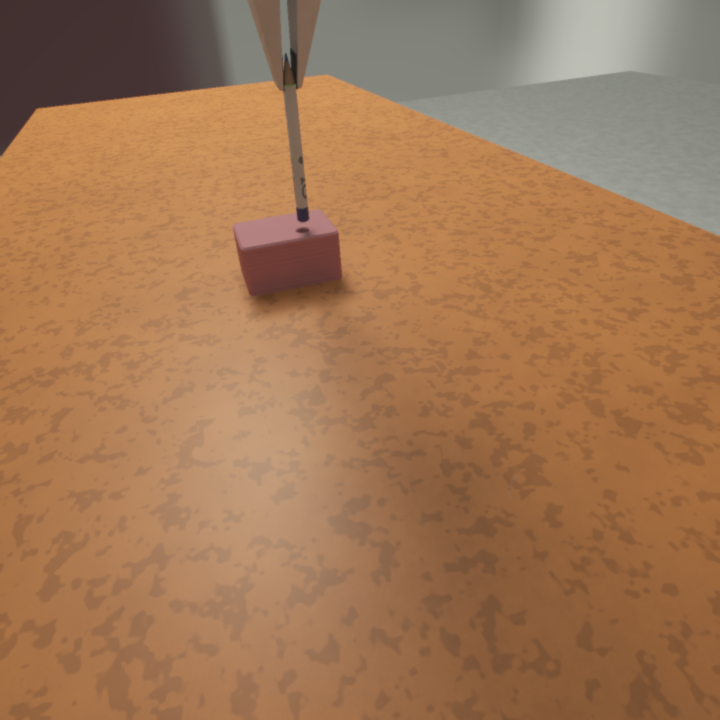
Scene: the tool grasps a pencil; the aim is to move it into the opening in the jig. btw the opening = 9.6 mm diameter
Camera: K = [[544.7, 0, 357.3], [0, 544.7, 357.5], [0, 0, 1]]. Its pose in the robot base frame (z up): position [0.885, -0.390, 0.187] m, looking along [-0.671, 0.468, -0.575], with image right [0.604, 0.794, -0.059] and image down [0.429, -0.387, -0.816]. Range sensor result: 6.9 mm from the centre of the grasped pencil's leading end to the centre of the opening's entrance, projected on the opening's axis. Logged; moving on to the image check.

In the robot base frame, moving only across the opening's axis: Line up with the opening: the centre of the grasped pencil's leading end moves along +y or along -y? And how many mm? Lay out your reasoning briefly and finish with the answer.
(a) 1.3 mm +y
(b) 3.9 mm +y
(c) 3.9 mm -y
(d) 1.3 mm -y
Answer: Move right ≈ -1.3 mm, along [0.50, 0.87, 0.00]
Move to the far side ≈ -0.4 mm, along [-0.87, 0.50, 0.00]
y: -1.3 × 0.87 + -0.4 × 0.5 = -1.3 mm
Answer: d
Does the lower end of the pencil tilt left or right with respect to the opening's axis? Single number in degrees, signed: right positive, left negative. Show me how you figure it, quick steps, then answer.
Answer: Lower end at (303, 220)
50 mm back along its center line: (295, 149)
If it were straight, that would be at (294, 148)
The difference has a component of 1.0 px right
At about 1.5 px/mm, that's 1.0 / 1.5 = 0.7 mm
Its top leans asin(0.7 / 50) = 1° that way, so its lower end points left
Answer: -1
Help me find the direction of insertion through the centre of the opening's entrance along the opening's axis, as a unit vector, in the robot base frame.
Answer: [0.00, 0.00, -1.00]
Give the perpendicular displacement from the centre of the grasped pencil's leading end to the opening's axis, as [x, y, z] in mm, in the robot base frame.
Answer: [-0.3, -1.3, 0.0]
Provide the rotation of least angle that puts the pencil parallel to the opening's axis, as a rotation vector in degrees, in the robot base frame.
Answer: [-1, -3, 0]
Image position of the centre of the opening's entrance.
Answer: (302, 229)
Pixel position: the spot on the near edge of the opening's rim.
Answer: (303, 232)
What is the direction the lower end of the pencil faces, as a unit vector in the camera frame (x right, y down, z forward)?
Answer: [0.04, 0.79, 0.61]
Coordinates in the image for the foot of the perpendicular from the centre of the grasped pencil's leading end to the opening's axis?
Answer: (301, 220)
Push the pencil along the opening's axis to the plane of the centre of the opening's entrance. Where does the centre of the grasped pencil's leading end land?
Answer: (304, 229)
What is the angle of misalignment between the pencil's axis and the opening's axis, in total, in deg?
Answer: 3
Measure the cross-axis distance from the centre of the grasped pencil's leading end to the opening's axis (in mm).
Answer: 1.4
